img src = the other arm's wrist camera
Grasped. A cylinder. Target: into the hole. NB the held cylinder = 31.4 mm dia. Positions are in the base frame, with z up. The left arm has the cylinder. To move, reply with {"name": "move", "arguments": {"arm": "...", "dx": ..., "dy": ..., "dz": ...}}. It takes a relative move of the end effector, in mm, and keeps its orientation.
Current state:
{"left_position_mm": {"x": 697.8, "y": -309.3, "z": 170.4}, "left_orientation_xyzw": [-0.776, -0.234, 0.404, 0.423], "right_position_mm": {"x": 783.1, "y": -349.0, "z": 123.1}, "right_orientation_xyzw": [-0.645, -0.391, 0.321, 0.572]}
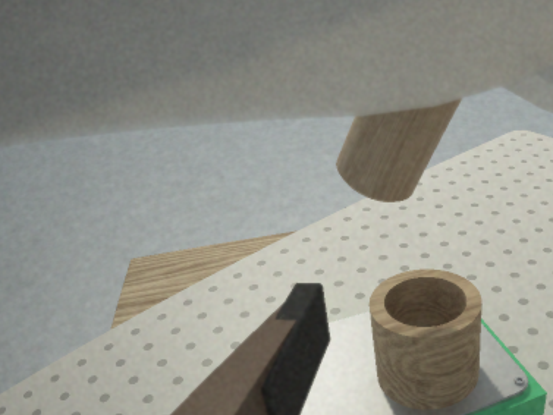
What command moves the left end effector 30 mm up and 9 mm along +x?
{"name": "move", "arguments": {"arm": "left", "dx": 9.0, "dy": 0.0, "dz": 30.0}}

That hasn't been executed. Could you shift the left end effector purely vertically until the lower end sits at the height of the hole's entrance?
{"name": "move", "arguments": {"arm": "left", "dx": 0.0, "dy": 0.0, "dz": -46.0}}
